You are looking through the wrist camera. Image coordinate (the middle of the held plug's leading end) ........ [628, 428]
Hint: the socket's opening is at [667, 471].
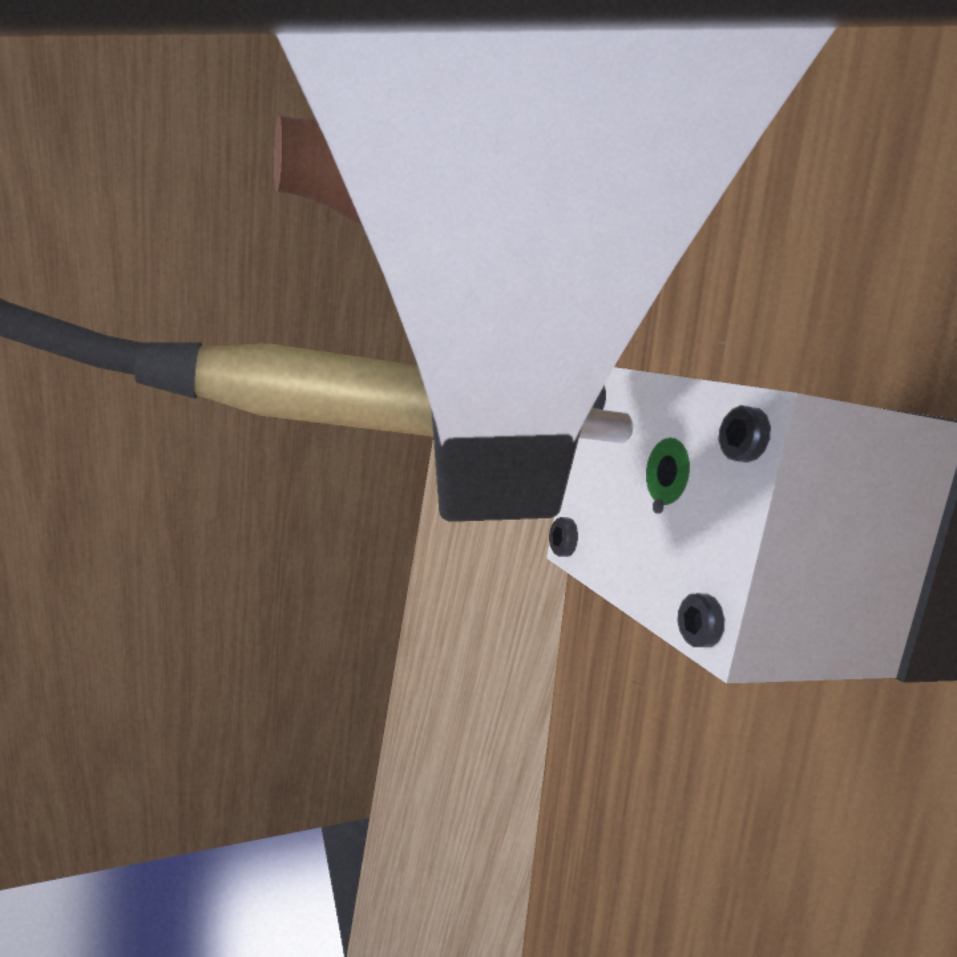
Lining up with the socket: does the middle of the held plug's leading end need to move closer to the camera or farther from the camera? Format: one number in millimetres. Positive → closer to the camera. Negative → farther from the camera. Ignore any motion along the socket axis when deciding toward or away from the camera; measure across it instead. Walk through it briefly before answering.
Leading end at [628, 428], socket at [667, 471]
Gap along the axis ≈ 7.4 mm
Pushed straight in, it lands at [673, 435]
Its miss has a component of 1.4 px closer to the camera
Scale that way ≈ 4.75 px/mm
Offset = 1.4 / 4.75 = 0.3 mm
Answer: -0.3

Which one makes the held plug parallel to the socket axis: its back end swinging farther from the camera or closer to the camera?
closer

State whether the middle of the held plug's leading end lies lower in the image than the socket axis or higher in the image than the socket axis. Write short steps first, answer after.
Leading end at [628, 428], socket at [667, 471]
Gap along the axis ≈ 7.4 mm
Pushed straight in, it lands at [673, 435]
Its miss has a component of 36.6 px up in the image
Scale that way ≈ 7.44 px/mm
Offset = 36.6 / 7.44 = 4.9 mm
Answer: higher
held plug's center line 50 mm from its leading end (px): [222, 374]
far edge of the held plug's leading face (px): [623, 428]
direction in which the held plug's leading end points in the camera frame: [0.96, 0.10, 0.28]
